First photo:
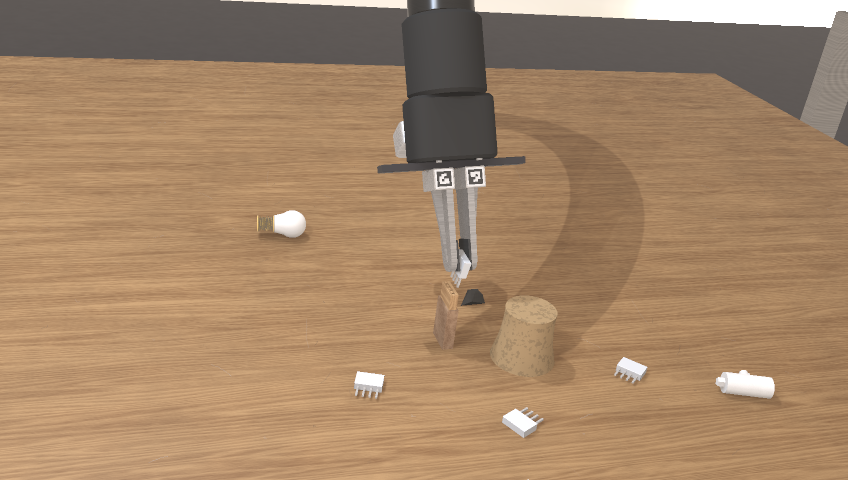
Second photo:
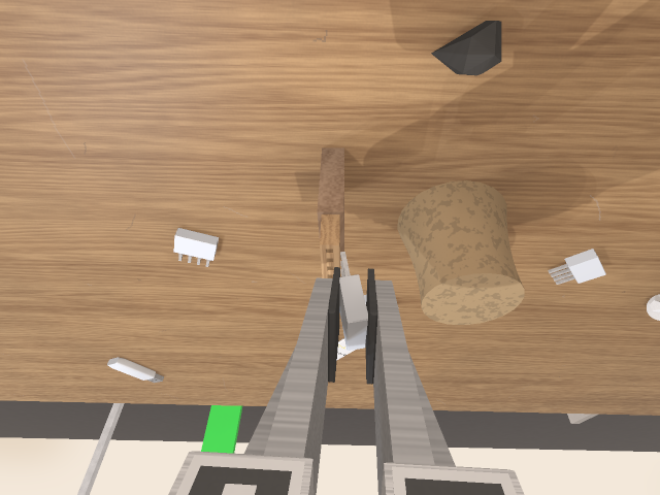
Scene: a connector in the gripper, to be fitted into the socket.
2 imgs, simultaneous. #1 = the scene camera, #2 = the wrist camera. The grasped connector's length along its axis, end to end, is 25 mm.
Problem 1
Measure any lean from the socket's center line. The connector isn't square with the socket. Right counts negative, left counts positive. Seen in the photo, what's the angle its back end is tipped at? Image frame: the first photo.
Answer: -10°
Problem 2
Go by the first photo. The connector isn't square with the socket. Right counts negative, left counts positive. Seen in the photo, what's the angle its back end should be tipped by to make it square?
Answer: 10°
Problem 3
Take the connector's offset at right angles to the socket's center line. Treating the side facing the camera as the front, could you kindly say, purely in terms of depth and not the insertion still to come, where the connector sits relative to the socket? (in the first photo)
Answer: Behind it
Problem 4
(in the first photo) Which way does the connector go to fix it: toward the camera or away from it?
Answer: Toward the camera, 5.3 mm.
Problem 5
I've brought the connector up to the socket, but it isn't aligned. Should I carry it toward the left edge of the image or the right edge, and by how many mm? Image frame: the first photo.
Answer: The left edge, 2.5 mm
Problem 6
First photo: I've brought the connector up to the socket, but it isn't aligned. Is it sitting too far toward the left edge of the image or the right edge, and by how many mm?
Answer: The right edge, 2.5 mm
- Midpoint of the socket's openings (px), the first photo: (450, 288)
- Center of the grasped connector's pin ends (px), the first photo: (454, 281)
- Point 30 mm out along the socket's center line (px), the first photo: (454, 256)
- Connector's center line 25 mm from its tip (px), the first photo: (463, 256)
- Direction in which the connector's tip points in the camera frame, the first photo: [-0.28, 0.85, 0.45]
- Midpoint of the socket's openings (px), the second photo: (330, 264)
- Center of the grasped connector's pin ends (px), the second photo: (342, 266)
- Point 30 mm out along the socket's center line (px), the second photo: (327, 345)
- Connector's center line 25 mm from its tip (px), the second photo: (357, 335)
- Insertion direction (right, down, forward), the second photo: [0.02, -0.76, 0.65]
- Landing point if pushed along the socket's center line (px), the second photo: (342, 258)
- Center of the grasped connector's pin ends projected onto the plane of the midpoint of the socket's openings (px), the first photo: (453, 285)
